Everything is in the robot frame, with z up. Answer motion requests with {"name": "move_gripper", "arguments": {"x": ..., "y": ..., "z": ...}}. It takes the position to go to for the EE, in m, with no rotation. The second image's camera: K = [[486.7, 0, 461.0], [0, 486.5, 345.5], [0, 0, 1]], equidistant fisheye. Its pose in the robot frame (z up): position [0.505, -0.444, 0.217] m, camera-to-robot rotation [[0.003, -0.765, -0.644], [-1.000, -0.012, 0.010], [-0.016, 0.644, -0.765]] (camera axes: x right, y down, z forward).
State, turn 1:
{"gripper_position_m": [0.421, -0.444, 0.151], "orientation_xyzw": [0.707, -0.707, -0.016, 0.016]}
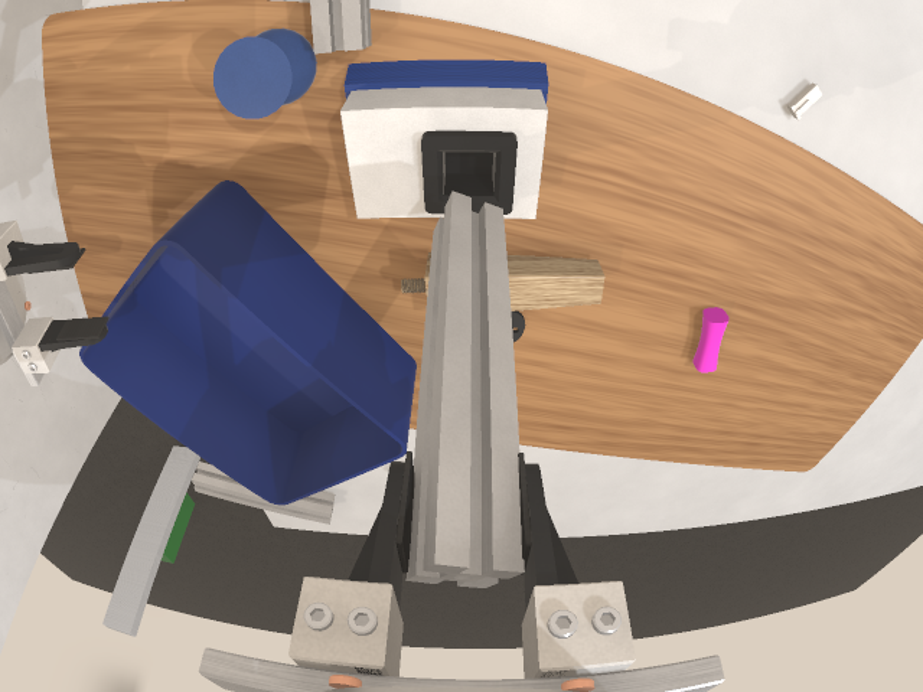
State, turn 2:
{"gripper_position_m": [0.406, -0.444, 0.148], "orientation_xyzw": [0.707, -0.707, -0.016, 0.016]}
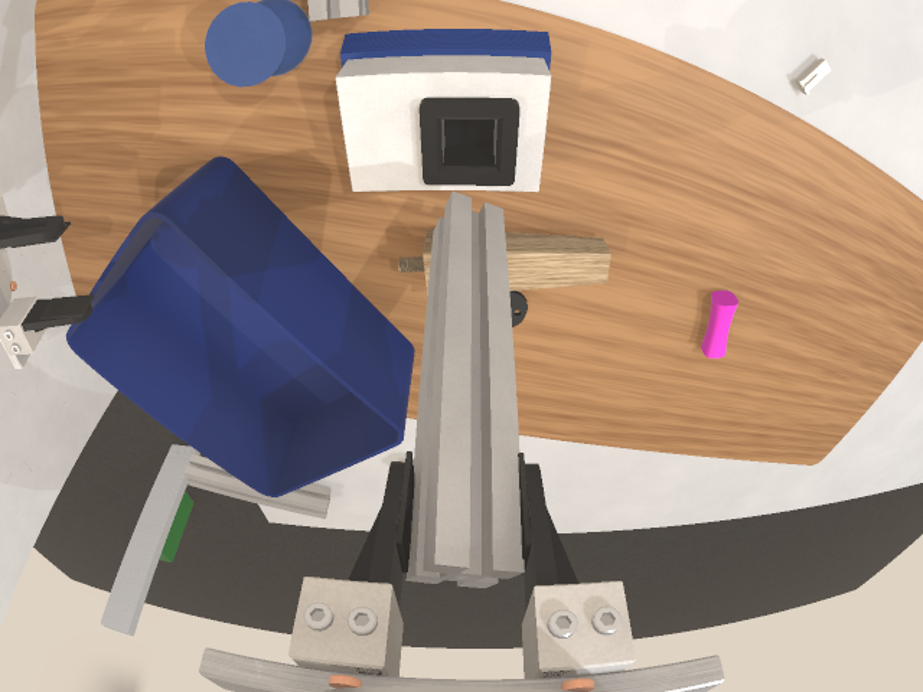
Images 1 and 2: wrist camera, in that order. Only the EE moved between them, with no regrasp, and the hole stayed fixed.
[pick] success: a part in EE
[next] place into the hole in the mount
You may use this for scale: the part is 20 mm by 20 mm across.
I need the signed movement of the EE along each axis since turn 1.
[-0.015, 0.000, -0.003]
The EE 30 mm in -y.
{"name": "move_gripper", "arguments": {"x": 0.406, "y": -0.474, "z": 0.148}}
